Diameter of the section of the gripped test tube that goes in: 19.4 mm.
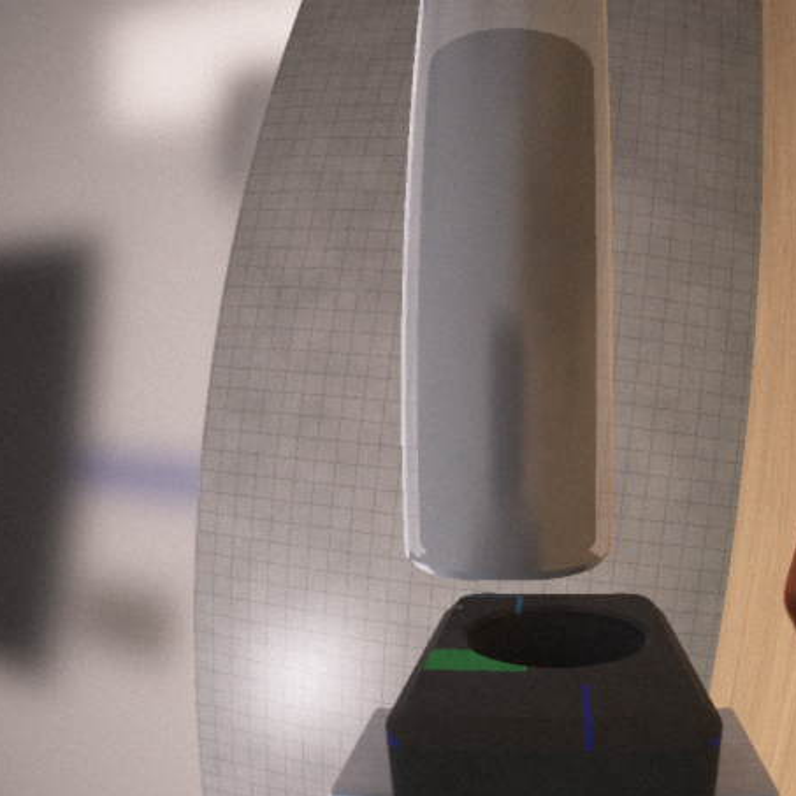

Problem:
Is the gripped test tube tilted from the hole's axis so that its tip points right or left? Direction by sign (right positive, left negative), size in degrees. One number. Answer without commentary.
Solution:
0
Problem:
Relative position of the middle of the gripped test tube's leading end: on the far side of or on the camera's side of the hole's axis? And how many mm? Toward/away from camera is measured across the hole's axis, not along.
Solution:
Camera's side, 9.2 mm
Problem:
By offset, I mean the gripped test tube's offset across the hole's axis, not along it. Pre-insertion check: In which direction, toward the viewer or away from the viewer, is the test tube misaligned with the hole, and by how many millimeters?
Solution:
Toward the viewer, 9.2 mm
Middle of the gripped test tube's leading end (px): (507, 558)
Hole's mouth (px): (556, 632)
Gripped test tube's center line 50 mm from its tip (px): (511, 62)
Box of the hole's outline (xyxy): [466, 606, 646, 665]
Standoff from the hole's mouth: 10.6 mm
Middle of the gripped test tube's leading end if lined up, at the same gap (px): (556, 540)
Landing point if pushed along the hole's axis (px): (509, 662)
